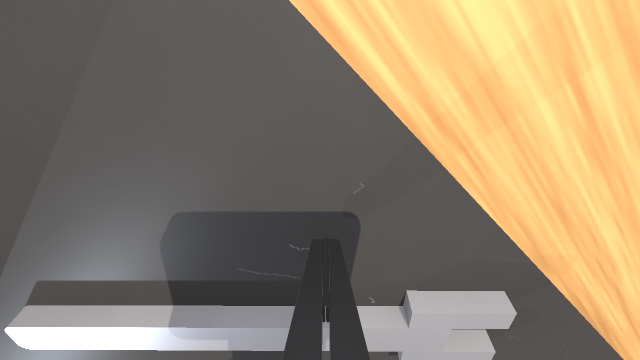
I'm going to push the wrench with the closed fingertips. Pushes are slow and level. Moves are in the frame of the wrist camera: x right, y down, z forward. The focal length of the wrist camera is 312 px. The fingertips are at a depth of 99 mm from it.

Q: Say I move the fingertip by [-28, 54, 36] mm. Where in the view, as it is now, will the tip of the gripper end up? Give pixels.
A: [259, 352]

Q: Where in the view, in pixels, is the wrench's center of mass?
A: [277, 328]

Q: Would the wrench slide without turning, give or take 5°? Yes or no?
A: Yes

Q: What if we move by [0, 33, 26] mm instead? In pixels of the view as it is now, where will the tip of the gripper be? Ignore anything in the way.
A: [324, 313]
